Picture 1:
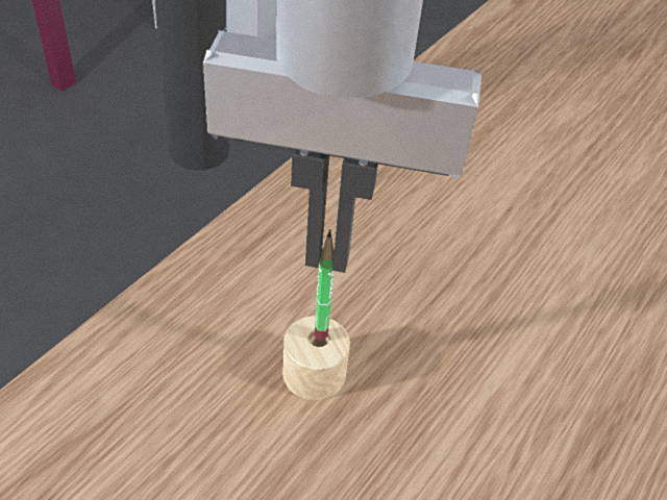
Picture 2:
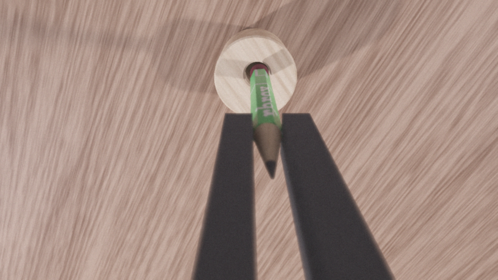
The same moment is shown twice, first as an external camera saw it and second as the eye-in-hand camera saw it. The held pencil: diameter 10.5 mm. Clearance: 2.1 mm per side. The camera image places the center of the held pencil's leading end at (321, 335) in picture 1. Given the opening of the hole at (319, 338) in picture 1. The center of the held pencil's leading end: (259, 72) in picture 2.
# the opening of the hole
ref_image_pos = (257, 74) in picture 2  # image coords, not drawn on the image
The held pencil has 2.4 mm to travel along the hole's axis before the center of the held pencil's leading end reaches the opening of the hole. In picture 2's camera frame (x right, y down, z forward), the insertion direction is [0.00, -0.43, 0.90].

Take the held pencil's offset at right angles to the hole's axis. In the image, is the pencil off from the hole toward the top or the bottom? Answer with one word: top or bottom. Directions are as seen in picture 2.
top
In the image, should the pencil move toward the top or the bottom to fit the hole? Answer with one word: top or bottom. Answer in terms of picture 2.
bottom
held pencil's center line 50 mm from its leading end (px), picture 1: (324, 291)
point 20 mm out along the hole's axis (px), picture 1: (320, 321)
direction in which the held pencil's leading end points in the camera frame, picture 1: [-0.06, 0.68, 0.73]
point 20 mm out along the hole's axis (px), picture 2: (258, 83)
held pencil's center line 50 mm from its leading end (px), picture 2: (262, 99)
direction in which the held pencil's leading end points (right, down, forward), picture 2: [0.00, -0.43, 0.90]
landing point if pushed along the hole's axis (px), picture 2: (259, 71)
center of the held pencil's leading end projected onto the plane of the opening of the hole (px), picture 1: (320, 336)
